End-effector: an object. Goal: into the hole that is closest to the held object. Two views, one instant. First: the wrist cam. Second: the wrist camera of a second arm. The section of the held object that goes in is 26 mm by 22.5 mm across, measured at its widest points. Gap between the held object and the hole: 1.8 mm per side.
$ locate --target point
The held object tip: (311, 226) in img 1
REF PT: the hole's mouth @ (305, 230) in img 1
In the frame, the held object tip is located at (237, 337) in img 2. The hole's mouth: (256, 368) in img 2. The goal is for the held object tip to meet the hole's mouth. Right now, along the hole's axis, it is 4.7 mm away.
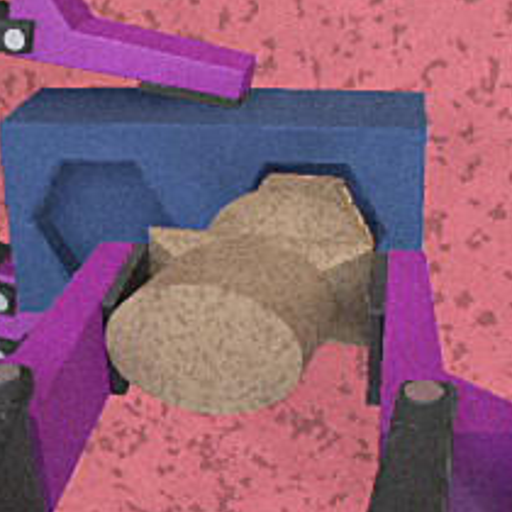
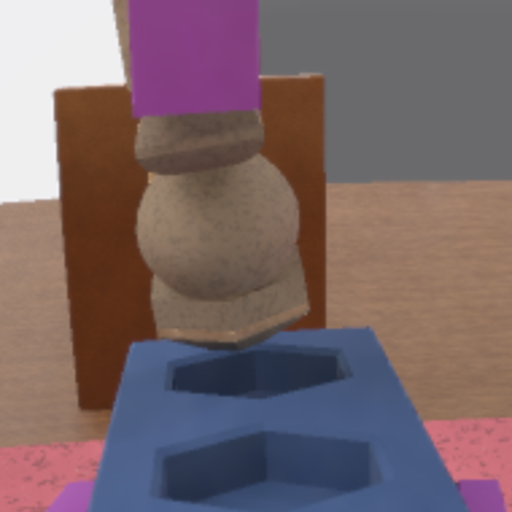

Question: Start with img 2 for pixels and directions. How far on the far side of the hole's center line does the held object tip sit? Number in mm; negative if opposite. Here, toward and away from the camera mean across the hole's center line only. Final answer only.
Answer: 1.6
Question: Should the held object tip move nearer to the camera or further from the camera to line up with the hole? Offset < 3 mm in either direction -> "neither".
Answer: neither
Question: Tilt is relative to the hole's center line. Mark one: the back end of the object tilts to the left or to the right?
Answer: left
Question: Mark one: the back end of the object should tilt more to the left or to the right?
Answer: right
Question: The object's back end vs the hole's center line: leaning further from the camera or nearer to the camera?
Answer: nearer
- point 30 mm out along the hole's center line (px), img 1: (289, 296)
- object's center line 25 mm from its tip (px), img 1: (276, 266)
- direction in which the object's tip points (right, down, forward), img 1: [0.15, -0.32, 0.93]
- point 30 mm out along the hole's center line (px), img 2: (247, 173)
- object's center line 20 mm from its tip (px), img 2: (216, 215)
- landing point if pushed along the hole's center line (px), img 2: (239, 366)
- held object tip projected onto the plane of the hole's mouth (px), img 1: (313, 217)
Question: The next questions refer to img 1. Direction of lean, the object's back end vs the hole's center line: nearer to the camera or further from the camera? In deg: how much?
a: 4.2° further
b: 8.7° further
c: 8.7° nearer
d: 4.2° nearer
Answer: d
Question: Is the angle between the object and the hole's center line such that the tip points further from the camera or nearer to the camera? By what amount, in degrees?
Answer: 4.2° further
